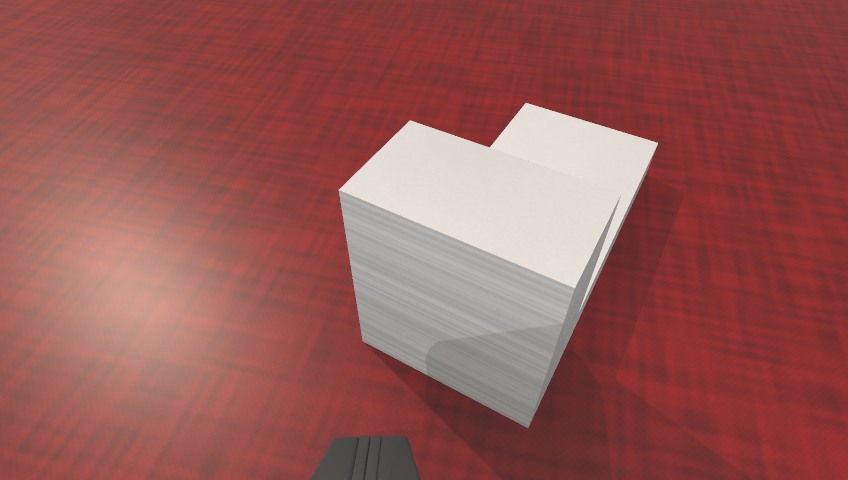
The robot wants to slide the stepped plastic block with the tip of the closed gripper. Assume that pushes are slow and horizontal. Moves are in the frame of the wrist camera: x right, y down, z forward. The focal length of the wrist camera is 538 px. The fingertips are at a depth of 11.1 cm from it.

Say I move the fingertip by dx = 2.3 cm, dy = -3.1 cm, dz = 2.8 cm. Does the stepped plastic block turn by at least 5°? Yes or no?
No

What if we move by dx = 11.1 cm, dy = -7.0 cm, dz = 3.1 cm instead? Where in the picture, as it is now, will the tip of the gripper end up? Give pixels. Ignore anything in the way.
[803, 136]

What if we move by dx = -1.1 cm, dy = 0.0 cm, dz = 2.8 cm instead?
[340, 405]
